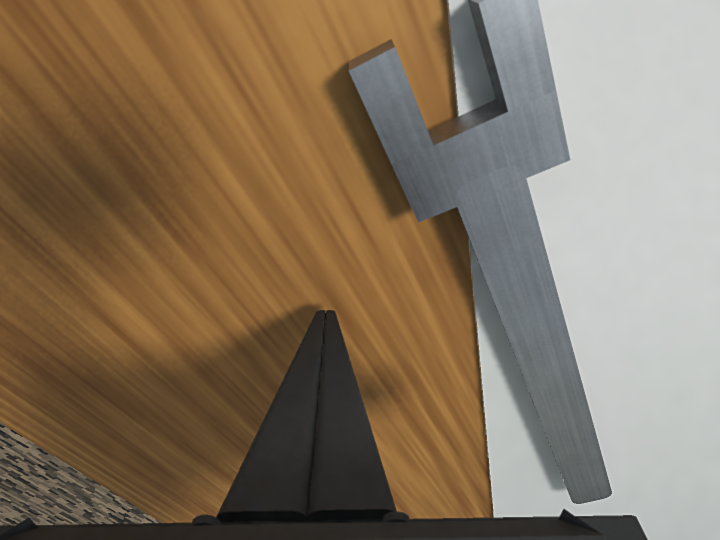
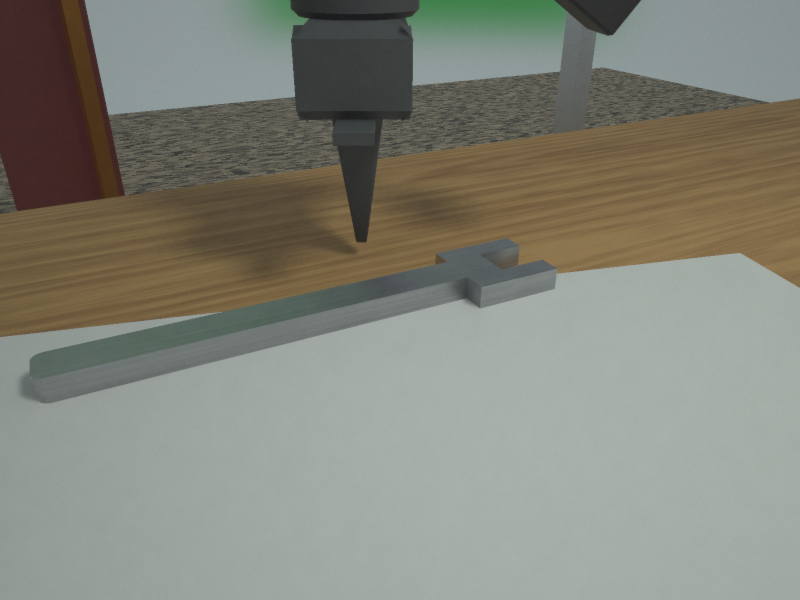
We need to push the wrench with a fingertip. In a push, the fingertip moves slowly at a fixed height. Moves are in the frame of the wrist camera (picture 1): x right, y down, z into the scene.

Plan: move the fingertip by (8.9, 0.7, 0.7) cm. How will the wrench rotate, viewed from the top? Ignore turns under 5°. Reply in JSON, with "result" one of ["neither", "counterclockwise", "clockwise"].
{"result": "neither"}

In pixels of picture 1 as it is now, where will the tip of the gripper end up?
(574, 334)

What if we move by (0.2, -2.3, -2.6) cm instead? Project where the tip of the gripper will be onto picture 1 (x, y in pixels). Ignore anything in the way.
(324, 245)

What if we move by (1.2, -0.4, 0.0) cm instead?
(359, 303)
